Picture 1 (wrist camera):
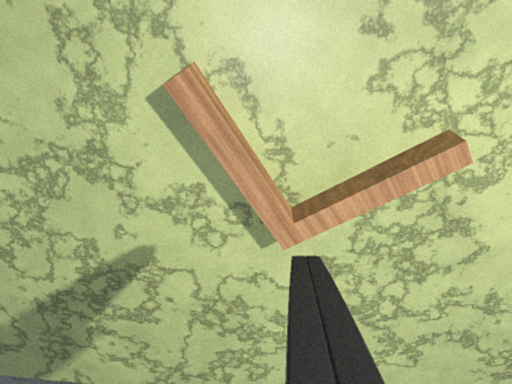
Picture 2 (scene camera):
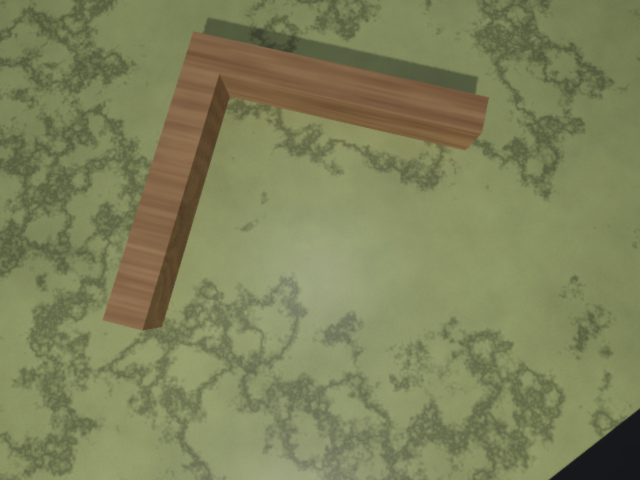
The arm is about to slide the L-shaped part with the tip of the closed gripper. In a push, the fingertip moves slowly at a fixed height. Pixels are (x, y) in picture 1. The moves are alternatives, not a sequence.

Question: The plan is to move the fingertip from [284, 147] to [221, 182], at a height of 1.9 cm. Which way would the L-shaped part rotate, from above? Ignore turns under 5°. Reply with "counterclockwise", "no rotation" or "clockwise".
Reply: counterclockwise

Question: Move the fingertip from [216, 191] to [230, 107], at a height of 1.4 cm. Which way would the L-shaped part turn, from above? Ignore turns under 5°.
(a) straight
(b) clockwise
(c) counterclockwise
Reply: b

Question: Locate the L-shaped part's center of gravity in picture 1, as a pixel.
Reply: [304, 175]

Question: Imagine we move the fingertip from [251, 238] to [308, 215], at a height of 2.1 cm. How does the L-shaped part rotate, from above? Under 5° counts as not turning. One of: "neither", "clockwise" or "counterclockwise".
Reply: counterclockwise

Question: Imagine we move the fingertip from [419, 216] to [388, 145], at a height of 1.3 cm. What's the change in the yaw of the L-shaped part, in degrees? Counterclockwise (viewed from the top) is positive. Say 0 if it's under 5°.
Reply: 20

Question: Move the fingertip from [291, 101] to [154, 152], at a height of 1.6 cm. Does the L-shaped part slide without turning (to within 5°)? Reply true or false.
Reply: false

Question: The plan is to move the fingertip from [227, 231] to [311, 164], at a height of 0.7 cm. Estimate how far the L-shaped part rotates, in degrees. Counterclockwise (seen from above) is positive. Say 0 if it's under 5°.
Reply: 0

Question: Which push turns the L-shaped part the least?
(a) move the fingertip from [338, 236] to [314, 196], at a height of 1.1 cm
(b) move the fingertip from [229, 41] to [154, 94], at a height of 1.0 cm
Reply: (a)

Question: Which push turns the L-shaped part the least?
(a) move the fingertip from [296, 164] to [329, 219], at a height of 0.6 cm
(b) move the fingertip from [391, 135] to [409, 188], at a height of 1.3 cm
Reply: (a)
